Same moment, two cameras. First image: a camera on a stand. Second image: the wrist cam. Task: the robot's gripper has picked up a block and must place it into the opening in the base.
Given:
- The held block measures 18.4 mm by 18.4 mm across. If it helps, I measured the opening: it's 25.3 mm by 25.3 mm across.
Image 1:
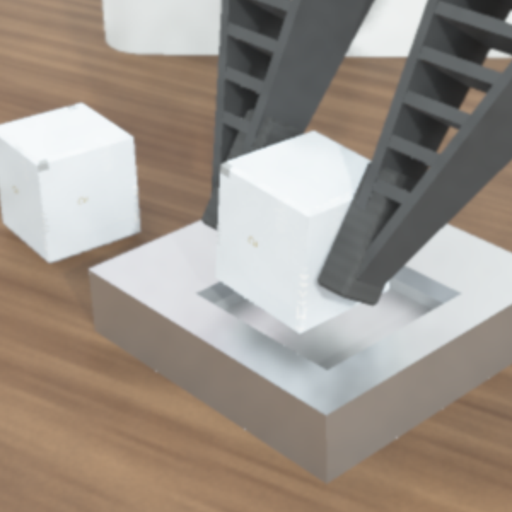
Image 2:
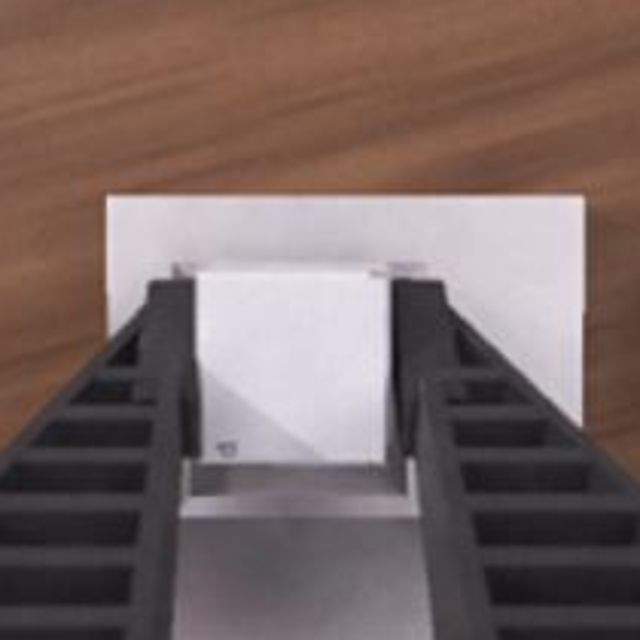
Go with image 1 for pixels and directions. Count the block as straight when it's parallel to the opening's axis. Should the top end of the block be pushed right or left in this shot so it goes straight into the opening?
Left.
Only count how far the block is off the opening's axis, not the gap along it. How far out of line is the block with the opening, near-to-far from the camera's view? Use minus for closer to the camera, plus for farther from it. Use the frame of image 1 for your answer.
-3.6 mm
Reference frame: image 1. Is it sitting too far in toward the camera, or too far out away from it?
Too far in toward the camera
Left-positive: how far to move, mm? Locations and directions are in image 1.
-4.1 mm
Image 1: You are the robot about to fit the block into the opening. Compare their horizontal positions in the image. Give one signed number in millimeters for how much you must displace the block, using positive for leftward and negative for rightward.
-4.1 mm
